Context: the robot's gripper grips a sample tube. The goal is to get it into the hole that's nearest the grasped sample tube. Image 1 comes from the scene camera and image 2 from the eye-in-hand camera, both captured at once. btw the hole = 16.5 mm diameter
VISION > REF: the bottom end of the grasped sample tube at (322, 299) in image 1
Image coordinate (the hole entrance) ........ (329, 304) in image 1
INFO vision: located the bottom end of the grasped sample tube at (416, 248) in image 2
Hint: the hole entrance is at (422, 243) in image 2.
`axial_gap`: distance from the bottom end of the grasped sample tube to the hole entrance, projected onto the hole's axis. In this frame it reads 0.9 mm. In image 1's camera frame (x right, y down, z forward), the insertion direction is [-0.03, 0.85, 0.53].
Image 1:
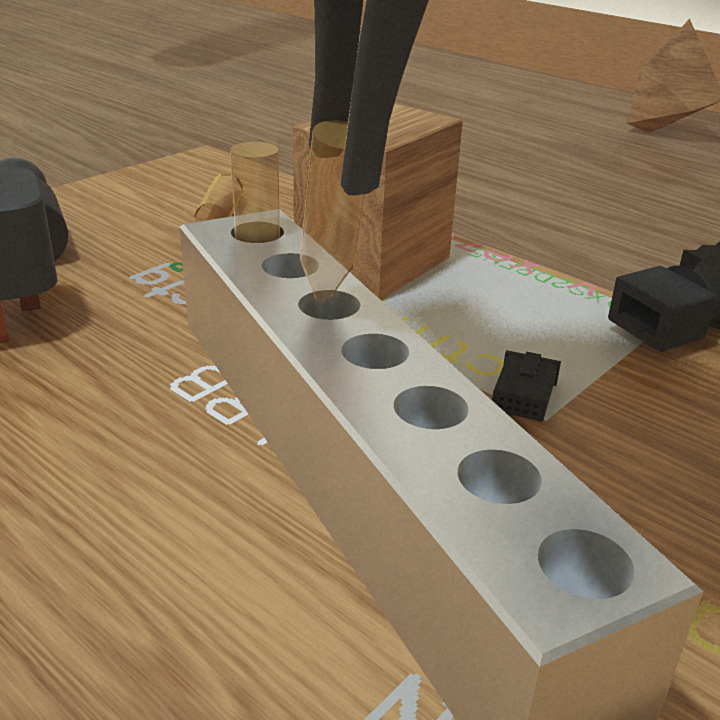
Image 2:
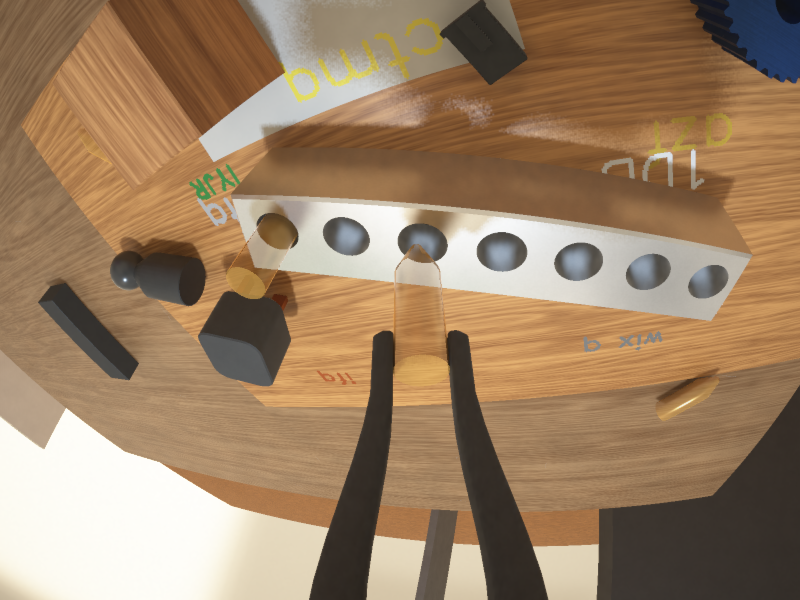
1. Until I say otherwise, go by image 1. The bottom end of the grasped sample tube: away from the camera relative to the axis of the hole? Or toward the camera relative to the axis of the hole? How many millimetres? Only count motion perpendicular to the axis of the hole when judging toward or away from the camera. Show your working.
Image 1: tip at (322, 299), hole at (329, 304)
Image 2: tip at (416, 248), hole at (422, 243)
Let g be the gap along the axis, d the offset away from image 1's camera, and s the offset to the right in image 1
s ≈ -1.9 mm
In image 1 it looks 1.4 mm out along the axis: 0.88 g + 0.48 d = 1.4
In image 2 it looks -1.6 mm across the axis (right is positive): -0.96 d + 0.27 s = -1.6
Solving: g = 1.0 mm, d = 1.1 mm
Answer: Away, 1.1 mm
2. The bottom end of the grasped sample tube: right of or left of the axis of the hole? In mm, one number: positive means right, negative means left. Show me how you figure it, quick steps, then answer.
Tip at (322, 299), hole at (329, 304)
Gap along the axis ≈ 0.9 mm
Pushed straight in, it lands at (322, 302)
Its miss has a component of 7.1 px left
Scale that way ≈ 3.78 px/mm
Offset = 7.1 / 3.78 = 1.9 mm
Answer: -1.9
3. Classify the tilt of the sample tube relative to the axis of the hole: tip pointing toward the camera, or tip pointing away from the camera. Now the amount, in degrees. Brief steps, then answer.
If it were straight, the sample tube would be seen about 62° from end-on
It's seen about 53° from end-on
Its back end leans 62 - 53 = 9° toward the camera, so its tip points away from the camera
Answer: Away, 9 degrees
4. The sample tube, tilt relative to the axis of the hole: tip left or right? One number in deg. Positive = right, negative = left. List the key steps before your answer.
Tip at (322, 299)
30 mm back along its center line: (334, 200)
If it were straight, that would be at (323, 191)
The difference has a component of 11.5 px right
At about 4.11 px/mm, that's 11.5 / 4.11 = 2.8 mm
Its back end leans asin(2.8 / 30) = 5° that way, so its tip points left
Answer: -5
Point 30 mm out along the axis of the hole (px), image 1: (330, 196)
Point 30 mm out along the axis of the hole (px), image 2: (406, 313)
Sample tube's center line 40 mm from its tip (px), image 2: (420, 347)
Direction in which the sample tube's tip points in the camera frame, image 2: [0.00, -0.72, 0.69]
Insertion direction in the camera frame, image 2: [0.19, -0.72, 0.67]
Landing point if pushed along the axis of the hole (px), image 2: (416, 246)
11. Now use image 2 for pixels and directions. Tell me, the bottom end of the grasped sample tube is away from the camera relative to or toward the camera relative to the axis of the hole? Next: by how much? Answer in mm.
Away, 1.5 mm
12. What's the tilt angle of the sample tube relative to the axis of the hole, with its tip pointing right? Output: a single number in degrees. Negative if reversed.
-10
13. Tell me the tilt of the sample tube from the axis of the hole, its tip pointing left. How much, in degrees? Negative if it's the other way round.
10
